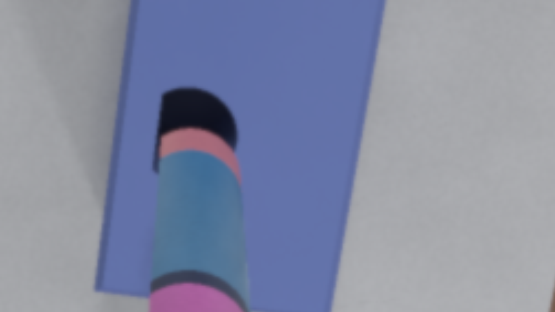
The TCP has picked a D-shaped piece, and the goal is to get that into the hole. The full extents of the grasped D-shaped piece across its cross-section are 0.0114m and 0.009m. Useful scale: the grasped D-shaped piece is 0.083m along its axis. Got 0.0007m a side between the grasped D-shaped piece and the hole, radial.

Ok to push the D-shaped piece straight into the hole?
No. Tilt the D-shaped piece's tail end 2 deg to the far side, pivoting on its leading end. Turn it 8 deg clockwise, as seen from its tail end. Shift the D-shaped piece 3.1 mm to the far side. Then push it straight in.
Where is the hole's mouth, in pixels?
[187, 135]
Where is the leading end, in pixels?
[190, 177]
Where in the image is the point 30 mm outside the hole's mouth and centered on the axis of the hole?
[185, 210]
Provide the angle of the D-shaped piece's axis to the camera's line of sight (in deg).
15 deg
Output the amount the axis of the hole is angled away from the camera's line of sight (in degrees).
16 deg
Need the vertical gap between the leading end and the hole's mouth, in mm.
27.4 mm
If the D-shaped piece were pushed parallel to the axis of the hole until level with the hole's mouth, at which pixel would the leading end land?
[192, 112]
